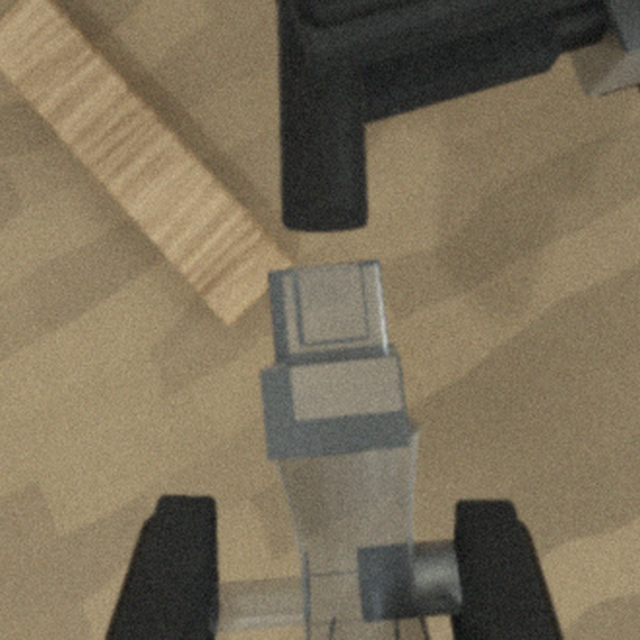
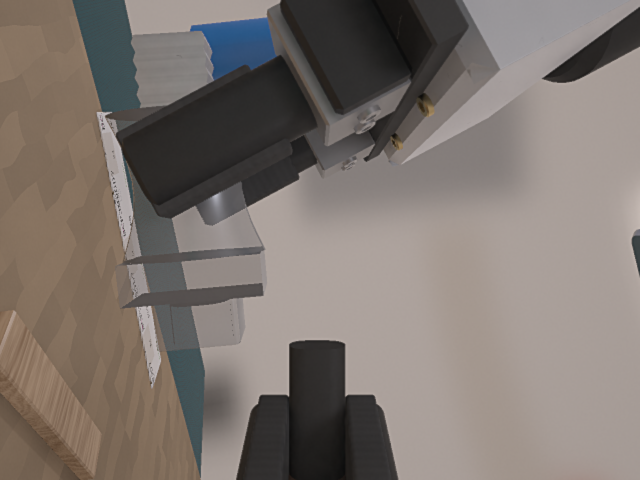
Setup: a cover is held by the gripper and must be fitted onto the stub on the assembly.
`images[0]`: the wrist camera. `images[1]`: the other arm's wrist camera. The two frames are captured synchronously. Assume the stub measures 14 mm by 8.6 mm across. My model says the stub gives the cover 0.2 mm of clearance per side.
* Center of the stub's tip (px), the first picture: (325, 221)
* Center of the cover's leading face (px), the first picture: (327, 267)
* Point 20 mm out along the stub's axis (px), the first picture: (331, 427)
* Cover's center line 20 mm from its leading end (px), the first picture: (343, 424)
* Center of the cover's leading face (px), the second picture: (204, 339)
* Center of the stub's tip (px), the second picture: (317, 344)
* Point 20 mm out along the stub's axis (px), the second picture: (317, 263)
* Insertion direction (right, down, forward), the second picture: [0.00, 1.00, 0.02]
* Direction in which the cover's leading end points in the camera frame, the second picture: [0.08, 0.99, 0.10]
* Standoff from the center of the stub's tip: 1 mm
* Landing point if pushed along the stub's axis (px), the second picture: (204, 344)
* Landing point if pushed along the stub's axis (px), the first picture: (327, 257)
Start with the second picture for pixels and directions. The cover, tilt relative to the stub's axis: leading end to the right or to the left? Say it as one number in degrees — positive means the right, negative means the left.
5
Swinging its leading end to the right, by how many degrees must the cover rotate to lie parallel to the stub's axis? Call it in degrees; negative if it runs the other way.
-5
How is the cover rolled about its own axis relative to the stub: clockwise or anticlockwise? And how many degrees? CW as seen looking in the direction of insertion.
3° anticlockwise
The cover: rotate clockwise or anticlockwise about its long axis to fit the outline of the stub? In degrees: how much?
3° clockwise
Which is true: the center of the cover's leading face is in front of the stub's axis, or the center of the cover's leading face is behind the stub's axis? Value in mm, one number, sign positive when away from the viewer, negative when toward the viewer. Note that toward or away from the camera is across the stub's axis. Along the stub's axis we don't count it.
4
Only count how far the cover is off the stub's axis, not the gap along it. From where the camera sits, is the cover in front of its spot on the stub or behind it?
behind
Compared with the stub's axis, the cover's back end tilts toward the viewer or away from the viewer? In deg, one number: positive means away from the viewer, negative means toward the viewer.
-4
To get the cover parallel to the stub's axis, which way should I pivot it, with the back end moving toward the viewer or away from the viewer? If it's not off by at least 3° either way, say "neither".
Away
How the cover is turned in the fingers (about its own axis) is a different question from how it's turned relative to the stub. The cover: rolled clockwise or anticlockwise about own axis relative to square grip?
Anticlockwise
